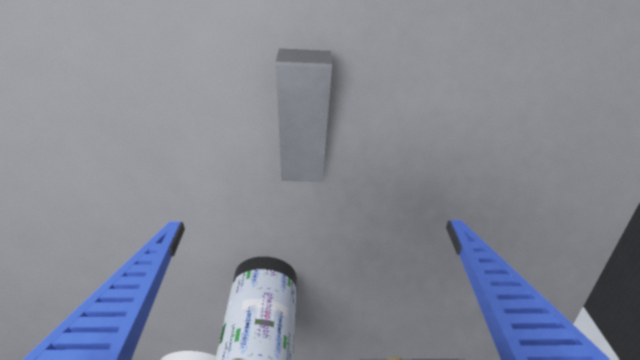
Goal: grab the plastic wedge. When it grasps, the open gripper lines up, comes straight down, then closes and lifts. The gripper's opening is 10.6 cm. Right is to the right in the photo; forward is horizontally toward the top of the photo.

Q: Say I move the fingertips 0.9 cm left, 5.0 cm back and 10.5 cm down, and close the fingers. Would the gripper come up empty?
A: Yes

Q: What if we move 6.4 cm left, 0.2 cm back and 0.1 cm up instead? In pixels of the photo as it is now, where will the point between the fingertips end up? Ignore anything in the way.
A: [158, 230]

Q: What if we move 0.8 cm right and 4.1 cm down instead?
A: [331, 166]

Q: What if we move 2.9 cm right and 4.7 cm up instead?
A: [414, 333]

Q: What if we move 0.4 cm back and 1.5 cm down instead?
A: [316, 207]

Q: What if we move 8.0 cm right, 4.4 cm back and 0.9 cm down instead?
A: [477, 274]

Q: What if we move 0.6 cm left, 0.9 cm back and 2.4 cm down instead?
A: [304, 203]

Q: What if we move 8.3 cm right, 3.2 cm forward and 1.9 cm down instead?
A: [525, 130]

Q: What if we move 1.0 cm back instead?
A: [316, 242]
